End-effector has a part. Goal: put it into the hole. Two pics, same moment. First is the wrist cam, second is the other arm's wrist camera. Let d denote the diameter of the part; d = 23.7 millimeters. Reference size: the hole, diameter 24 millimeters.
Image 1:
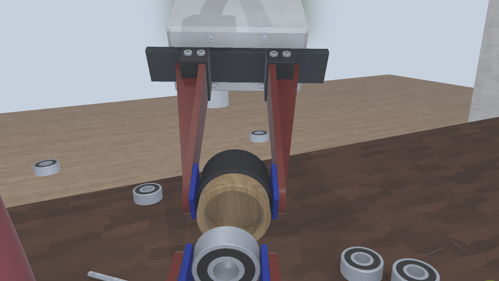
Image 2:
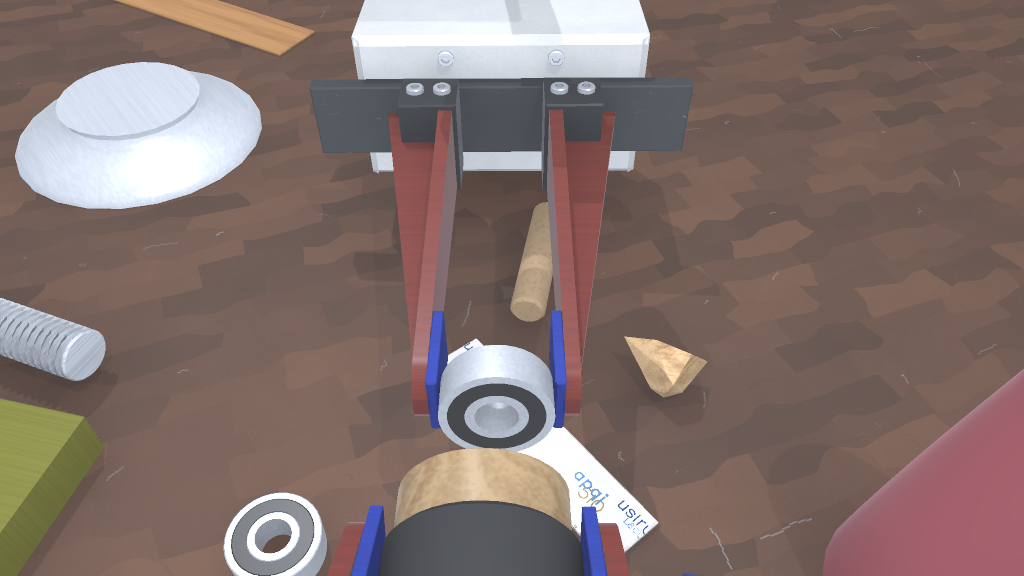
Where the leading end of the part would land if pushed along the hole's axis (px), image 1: [228, 221]
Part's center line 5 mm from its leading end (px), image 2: [496, 398]
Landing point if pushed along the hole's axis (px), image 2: [495, 501]
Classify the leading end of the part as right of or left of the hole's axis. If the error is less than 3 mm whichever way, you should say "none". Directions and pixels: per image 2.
none
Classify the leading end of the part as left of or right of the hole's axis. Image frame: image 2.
Right
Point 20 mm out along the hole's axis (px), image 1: [232, 249]
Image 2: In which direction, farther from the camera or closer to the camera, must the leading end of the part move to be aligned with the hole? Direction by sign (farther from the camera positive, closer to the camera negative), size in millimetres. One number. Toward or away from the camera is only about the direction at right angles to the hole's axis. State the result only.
-1.9
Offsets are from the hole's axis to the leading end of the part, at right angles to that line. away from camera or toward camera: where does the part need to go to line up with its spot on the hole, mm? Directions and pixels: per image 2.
toward camera, 1.9 mm
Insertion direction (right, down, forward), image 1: [-0.02, -0.37, 0.93]
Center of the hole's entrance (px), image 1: [233, 217]
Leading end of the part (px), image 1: [226, 252]
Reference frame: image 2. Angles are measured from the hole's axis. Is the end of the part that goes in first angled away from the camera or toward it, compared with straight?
toward
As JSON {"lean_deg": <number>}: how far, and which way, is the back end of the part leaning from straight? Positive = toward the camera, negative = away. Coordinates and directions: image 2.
{"lean_deg": -4}
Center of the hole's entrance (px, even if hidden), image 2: [484, 495]
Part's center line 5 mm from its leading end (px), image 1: [226, 262]
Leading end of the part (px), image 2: [496, 417]
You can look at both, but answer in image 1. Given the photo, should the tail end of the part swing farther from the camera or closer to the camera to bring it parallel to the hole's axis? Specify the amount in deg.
Closer, 4 degrees
